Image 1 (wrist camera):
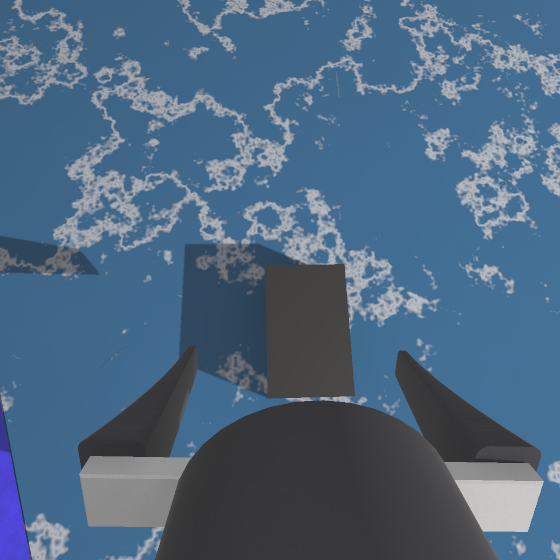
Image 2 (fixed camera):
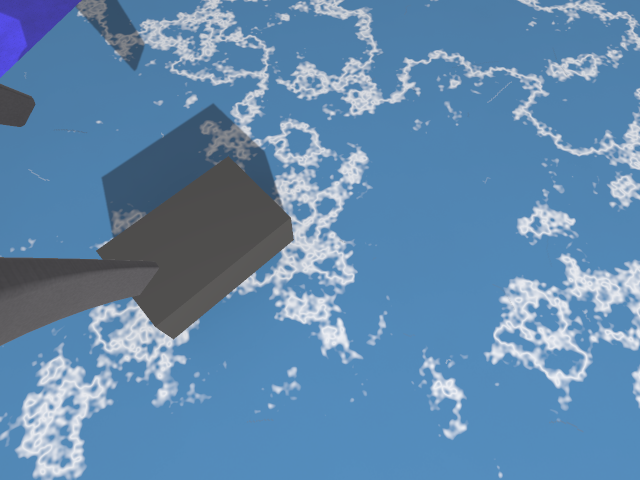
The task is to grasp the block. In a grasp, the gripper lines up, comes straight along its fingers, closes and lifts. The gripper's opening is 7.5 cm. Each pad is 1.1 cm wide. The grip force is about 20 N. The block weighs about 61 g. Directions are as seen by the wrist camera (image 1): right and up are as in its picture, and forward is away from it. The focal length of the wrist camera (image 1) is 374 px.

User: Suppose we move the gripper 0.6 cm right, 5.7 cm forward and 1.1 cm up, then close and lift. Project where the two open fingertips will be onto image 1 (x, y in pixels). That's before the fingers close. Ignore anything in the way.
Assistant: [232, 315] and [374, 318]

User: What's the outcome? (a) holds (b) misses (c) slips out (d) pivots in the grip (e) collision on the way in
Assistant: a

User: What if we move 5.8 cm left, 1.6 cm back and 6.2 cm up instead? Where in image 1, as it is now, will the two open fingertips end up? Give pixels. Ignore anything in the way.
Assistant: [12, 182] and [238, 189]

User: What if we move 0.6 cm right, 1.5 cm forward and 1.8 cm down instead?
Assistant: [220, 394] and [400, 398]

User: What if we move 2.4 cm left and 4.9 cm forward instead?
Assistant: [170, 337] and [319, 341]

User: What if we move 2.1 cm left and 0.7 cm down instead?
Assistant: [141, 377] and [341, 381]
